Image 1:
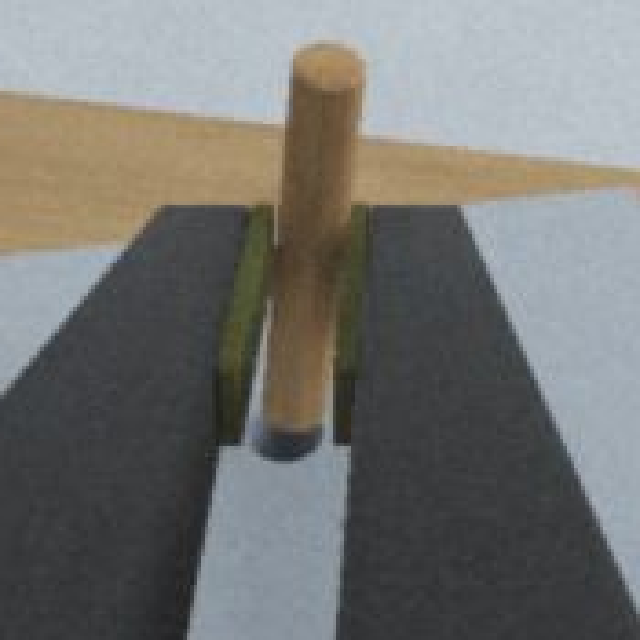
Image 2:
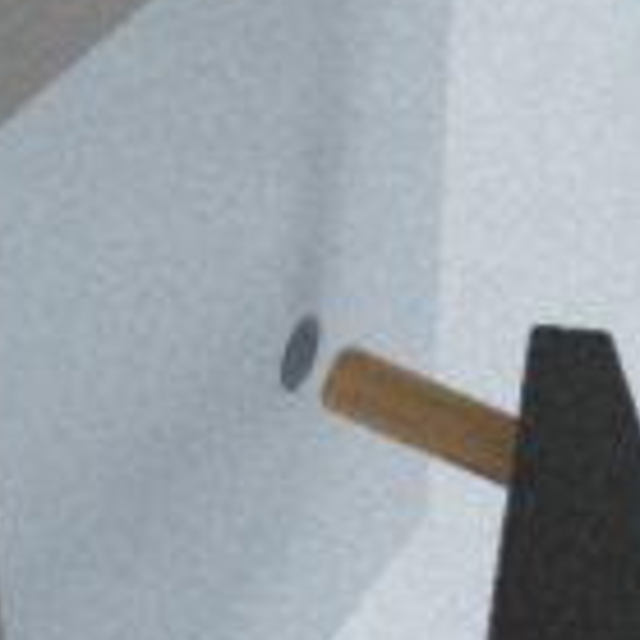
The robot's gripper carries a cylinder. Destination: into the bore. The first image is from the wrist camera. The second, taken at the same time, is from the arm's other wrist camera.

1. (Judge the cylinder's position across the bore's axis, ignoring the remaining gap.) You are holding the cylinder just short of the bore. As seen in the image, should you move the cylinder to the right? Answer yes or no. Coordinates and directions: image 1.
No
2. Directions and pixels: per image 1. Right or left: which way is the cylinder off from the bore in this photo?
It's off to the right.
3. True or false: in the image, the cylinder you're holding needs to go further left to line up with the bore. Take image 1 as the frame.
True
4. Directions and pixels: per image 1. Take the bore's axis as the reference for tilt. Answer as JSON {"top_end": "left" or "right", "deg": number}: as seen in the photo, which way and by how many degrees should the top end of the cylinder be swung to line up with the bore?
{"top_end": "left", "deg": 6.0}
